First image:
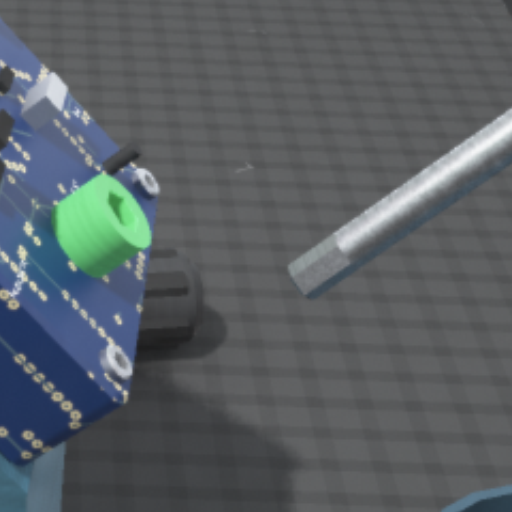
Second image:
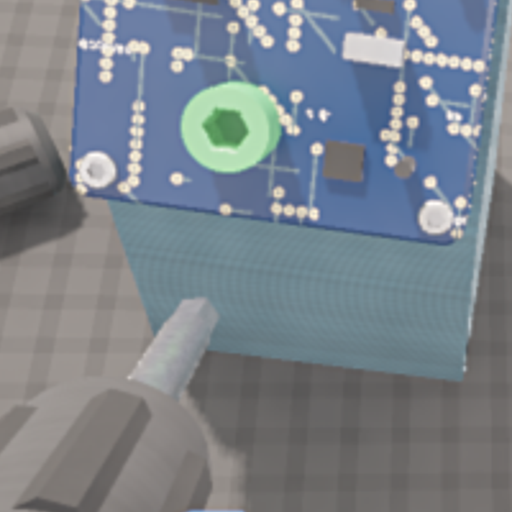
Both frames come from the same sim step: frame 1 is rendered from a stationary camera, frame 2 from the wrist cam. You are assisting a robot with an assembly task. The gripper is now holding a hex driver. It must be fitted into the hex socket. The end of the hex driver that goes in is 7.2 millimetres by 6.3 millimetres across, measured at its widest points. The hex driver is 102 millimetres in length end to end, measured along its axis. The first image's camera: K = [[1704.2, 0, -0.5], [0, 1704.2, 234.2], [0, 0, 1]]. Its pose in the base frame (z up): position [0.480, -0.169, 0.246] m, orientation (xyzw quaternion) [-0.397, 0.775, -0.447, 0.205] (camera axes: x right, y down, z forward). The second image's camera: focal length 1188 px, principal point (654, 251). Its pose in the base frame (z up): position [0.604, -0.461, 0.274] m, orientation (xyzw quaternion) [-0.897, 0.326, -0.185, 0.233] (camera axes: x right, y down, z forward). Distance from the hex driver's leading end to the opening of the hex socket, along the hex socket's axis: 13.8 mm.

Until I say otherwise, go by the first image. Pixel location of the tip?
(298, 284)
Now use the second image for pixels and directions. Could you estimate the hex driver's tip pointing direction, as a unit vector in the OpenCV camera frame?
[-0.20, -0.23, 0.95]
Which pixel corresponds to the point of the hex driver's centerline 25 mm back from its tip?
(168, 365)
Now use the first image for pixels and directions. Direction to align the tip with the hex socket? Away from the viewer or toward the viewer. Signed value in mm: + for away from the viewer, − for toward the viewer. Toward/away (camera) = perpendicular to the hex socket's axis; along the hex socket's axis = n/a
-13.1
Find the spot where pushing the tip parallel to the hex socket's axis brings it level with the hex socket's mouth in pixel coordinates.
(233, 325)
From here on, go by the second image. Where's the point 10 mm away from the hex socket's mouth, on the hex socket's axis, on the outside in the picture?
(209, 136)
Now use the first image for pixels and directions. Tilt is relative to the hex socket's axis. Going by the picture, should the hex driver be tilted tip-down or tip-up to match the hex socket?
tip-up
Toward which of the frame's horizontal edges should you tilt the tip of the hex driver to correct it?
Toward the top edge
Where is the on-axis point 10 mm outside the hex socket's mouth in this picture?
(169, 178)
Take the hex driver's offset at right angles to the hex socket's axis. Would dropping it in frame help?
No
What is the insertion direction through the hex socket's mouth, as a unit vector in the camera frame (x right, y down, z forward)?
[-0.73, 0.52, 0.44]
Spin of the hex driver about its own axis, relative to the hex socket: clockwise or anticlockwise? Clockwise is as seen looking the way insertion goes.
Anticlockwise
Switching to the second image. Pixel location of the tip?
(197, 316)
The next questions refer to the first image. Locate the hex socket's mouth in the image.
(122, 210)
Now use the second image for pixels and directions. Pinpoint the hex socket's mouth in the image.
(225, 129)
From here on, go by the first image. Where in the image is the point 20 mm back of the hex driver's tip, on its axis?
(396, 216)
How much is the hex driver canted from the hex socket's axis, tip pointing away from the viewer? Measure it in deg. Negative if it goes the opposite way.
-6
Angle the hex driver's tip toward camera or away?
away
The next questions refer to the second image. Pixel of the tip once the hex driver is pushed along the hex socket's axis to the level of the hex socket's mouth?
(219, 295)
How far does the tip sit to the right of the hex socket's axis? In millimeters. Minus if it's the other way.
-3.4
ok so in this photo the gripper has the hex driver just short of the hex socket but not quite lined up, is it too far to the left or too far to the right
too far to the left
